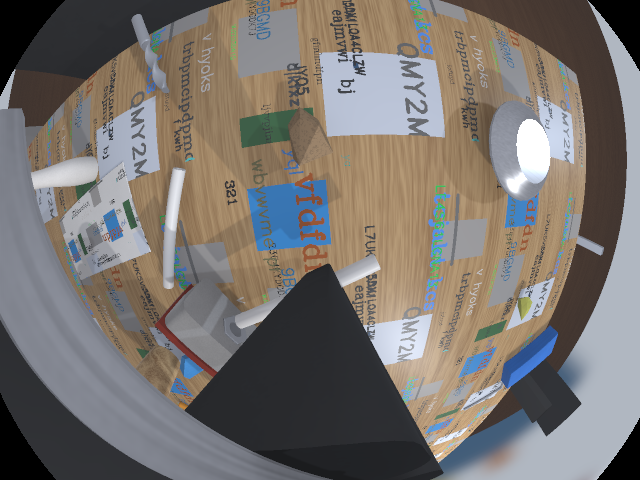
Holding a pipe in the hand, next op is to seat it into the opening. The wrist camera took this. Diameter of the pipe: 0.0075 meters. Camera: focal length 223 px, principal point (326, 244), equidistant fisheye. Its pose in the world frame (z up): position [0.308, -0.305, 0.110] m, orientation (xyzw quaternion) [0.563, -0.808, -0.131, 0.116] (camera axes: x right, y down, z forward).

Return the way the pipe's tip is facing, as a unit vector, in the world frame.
[-0.12, 0.99, 0.00]
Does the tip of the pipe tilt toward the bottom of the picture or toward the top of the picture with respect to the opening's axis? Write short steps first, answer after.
Tip at (239, 321)
50 mm back along its center line: (326, 285)
If it were straight, that would be at (318, 272)
The difference has a component of 15.0 px toward the bottom of the picture
At about 2.28 px/mm, that's 15.0 / 2.28 = 6.6 mm
Its back end leans asin(6.6 / 50) = 8° that way, so its tip points toward the top of the picture
So: Up
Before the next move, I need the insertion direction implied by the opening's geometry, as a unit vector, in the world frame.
[-0.26, 0.97, 0.00]
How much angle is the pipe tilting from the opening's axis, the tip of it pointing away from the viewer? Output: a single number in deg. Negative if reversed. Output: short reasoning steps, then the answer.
Tip at (239, 321)
50 mm back along its center line: (326, 285)
If it were straight, that would be at (318, 272)
The difference has a component of 1.7 px away from the viewer
At about 0.6 px/mm, that's 1.7 / 0.6 = 2.8 mm
Its back end leans asin(2.8 / 50) = 3° that way, so its tip points toward the viewer
So: -3
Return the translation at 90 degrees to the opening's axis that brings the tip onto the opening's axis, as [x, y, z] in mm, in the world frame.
[-2.7, -0.7, -0.4]
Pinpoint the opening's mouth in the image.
(236, 329)
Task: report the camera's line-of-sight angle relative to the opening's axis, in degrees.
49
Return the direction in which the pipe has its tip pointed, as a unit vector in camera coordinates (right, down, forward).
[-0.89, 0.43, 0.12]
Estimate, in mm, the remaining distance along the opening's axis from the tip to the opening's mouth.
6.1 mm
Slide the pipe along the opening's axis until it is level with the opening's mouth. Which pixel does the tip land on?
(232, 326)
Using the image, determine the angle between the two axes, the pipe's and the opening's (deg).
8
